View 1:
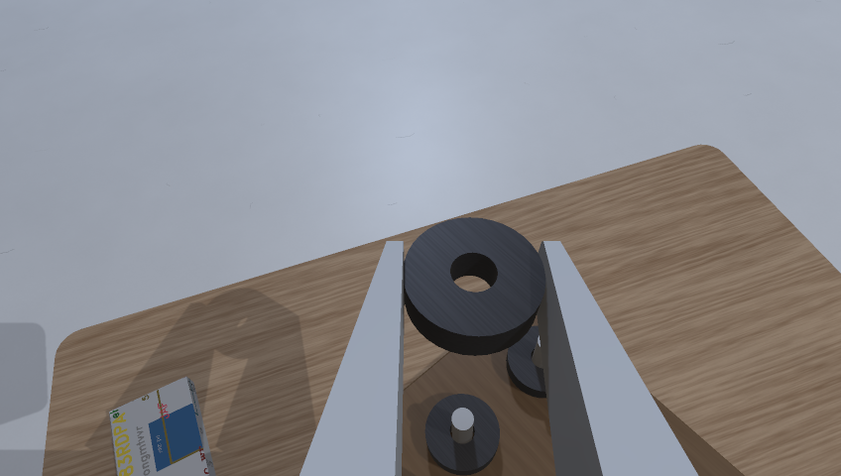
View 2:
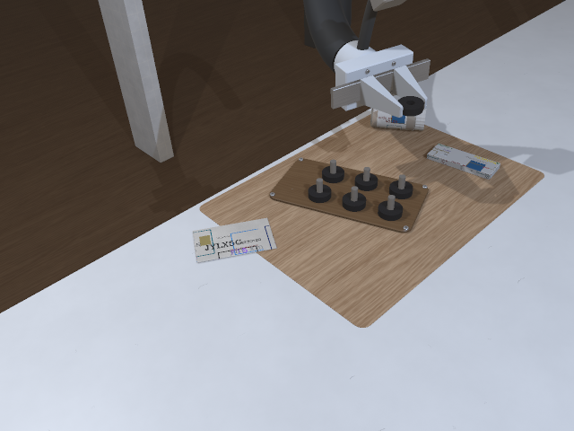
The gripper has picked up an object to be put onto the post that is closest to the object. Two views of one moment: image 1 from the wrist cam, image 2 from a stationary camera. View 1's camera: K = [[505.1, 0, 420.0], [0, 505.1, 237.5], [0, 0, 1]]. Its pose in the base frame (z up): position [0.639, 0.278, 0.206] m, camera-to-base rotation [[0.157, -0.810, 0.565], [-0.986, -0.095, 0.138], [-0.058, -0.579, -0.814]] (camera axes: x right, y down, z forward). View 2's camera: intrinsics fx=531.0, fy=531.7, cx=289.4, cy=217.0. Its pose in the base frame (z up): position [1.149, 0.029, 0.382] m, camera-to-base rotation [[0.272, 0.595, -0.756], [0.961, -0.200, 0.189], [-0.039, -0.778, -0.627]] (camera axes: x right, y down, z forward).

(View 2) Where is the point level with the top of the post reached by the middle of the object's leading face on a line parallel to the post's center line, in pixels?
(402, 176)
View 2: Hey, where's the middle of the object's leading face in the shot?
(410, 109)
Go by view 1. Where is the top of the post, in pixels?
(462, 418)
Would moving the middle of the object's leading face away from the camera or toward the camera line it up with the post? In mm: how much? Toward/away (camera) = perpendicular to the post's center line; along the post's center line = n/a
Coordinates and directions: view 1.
toward, 1 mm
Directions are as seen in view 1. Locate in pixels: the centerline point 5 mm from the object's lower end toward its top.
(472, 280)
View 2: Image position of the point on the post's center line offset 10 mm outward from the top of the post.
(403, 169)
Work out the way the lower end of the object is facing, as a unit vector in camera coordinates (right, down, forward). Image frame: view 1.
[0.00, 0.62, 0.79]
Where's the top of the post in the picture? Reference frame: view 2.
(402, 176)
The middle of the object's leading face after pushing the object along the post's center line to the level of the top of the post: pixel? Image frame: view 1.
(464, 416)
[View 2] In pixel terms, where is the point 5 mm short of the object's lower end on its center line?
(410, 105)
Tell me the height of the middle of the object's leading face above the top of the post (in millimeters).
86 mm
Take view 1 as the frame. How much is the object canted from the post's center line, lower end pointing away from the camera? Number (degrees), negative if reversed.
-3
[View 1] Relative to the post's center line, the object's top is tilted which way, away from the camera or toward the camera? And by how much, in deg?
away, 3°
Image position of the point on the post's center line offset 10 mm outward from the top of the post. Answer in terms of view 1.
(463, 410)
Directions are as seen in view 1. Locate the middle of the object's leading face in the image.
(470, 294)
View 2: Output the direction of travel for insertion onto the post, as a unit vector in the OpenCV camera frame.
[0.04, 0.78, 0.63]
